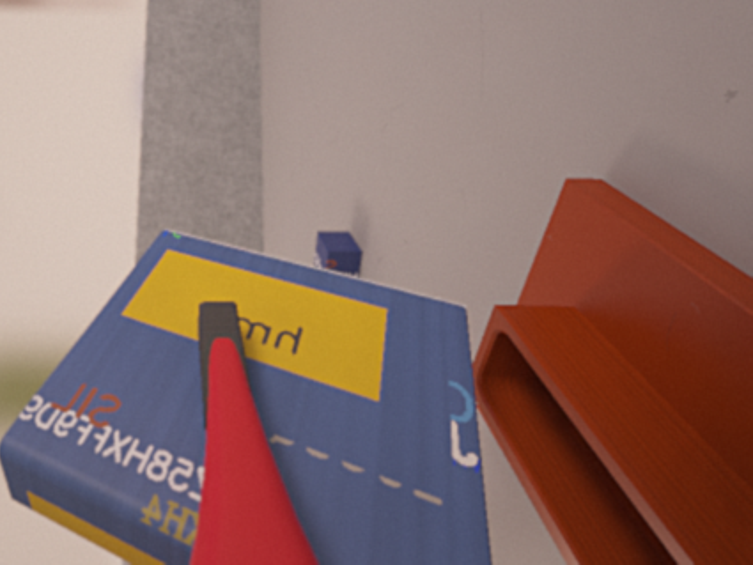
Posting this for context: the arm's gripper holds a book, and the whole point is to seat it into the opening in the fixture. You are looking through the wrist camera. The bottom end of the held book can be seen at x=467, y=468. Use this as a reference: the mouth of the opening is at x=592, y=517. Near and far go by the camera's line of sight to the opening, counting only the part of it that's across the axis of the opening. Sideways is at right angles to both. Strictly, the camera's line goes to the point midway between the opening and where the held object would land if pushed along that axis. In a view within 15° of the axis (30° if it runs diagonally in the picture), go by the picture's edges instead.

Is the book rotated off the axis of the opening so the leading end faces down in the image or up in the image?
Down
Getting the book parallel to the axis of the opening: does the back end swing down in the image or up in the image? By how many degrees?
18.9° down
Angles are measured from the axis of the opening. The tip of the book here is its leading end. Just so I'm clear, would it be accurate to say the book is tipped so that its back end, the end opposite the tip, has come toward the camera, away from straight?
No
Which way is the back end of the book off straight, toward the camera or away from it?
Away from the camera, by 12.8°.
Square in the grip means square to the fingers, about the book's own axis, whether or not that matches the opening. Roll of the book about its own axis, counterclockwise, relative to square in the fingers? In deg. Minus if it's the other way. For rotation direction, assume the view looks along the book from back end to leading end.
-0.4
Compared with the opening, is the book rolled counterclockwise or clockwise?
Clockwise
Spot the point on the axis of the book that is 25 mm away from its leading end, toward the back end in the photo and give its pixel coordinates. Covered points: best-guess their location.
x=335, y=420
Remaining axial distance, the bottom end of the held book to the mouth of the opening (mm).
23.8 mm
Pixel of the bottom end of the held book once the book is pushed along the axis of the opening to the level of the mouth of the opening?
x=591, y=471
